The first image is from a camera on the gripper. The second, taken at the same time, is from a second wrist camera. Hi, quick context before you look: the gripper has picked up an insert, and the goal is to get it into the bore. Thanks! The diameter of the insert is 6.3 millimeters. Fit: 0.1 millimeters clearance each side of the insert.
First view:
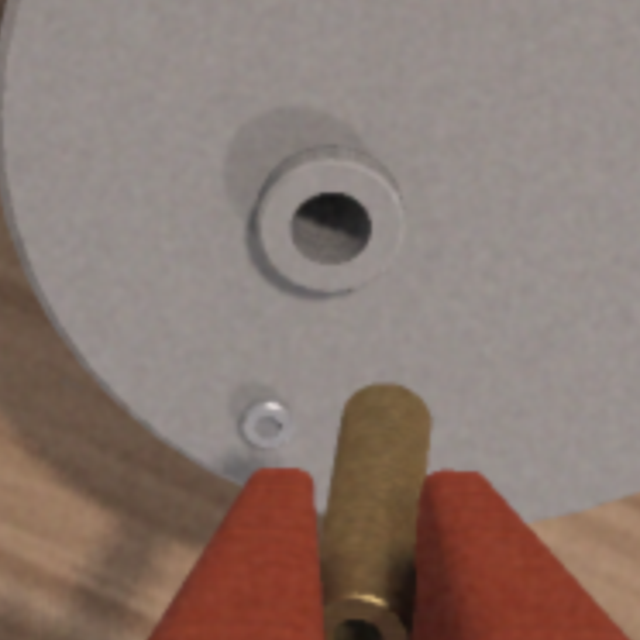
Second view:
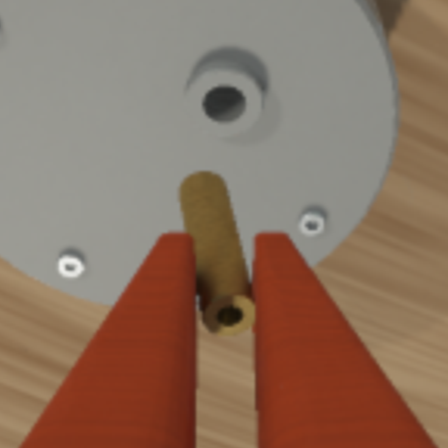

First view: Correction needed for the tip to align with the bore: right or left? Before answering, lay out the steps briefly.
Tip at (386, 421), bore at (330, 228)
Gap along the axis ≈ 25.6 mm
Pushed straight in, it lands at (366, 253)
Its miss has a component of 33.0 px right
Scale that way ≈ 12.47 px/mm
Offset = 33.0 / 12.47 = 2.6 mm
Answer: left
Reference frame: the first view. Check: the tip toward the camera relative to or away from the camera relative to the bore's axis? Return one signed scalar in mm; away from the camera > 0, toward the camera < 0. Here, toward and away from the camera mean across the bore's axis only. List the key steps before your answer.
The first view: tip at (386, 421), bore at (330, 228)
The second view: tip at (202, 191), bore at (224, 104)
Let g be the gap along the axis, d the offset away from the first view's camera, and s the offset to the right in the first view
s ≈ 2.6 mm
In the first view it looks 13.7 mm out along the axis: 0.45 g + 0.89 d - 0.02 s = 13.7
In the second view it looks 11.1 mm out along the axis: 0.51 g - 0.86 d + 0.11 s = 11.1
Solving: g = 25.5 mm, d = 2.6 mm
Answer: 2.6
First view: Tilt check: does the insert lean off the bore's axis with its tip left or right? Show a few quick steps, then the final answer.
Tip at (386, 421)
20 mm back along its center line: (363, 595)
If it were straight, that would be at (406, 596)
The difference has a component of 43.2 px left
At about 16.49 px/mm, that's 43.2 / 16.49 = 2.6 mm
Its back end leans asin(2.6 / 20) = 7° that way, so its tip points right
Answer: right
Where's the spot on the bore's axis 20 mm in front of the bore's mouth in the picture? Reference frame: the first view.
(341, 353)
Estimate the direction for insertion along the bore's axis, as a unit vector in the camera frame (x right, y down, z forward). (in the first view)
[0.00, -0.46, 0.89]
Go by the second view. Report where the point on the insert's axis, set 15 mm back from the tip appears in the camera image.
(218, 264)
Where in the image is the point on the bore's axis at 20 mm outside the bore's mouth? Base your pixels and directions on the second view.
(225, 180)
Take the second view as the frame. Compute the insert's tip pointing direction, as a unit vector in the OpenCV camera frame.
[-0.16, -0.40, 0.90]
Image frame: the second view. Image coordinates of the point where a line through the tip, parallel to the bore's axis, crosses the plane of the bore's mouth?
(204, 91)
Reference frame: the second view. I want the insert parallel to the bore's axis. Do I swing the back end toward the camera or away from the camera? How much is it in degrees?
1 degree away
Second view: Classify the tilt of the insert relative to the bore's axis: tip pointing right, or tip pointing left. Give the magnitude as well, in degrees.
8 degrees left
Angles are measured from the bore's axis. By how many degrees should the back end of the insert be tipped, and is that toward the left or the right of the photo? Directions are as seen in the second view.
8°, toward the left.
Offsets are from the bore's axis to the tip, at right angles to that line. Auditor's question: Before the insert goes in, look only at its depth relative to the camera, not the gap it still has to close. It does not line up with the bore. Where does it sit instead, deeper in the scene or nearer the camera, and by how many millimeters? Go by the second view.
Nearer the camera, 2.1 mm
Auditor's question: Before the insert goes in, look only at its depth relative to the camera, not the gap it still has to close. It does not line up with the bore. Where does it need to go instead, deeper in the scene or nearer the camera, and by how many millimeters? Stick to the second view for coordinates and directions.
Deeper in the scene, 2.1 mm
